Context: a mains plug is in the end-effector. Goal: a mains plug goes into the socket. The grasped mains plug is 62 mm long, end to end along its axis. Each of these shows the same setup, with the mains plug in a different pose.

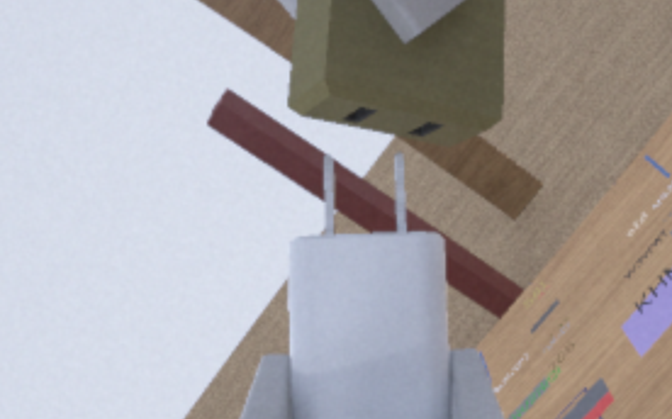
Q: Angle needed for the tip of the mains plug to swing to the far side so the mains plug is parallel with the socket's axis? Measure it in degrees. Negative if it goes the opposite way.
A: 2

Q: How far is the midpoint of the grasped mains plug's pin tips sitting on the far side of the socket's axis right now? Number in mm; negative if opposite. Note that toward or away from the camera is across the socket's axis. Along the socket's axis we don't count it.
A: 11.6
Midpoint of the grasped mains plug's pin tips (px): x=363, y=157
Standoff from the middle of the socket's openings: 3.2 mm

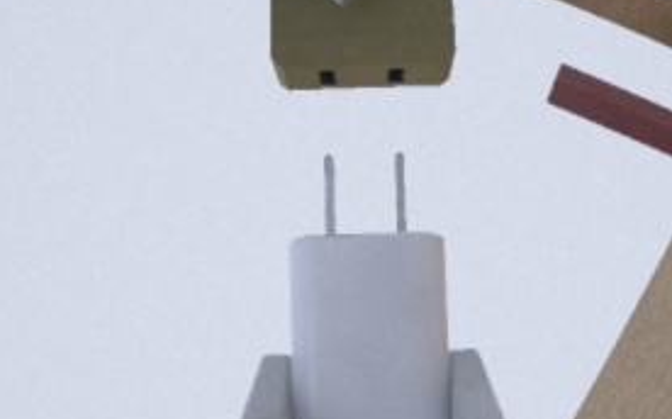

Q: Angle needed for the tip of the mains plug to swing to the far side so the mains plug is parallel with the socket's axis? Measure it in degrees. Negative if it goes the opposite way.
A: 0

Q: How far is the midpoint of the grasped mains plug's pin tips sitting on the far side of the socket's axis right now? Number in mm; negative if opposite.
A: 0.0
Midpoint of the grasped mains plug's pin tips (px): x=364, y=157
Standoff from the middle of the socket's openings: 15.6 mm

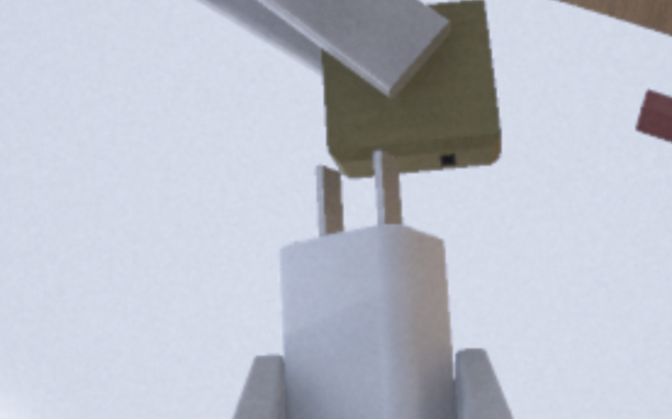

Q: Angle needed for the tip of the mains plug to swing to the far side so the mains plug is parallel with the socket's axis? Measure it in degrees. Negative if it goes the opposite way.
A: -1

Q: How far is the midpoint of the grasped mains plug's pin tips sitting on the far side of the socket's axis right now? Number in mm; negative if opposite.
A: -10.9
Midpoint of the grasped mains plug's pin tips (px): x=356, y=161
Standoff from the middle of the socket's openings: 1.8 mm
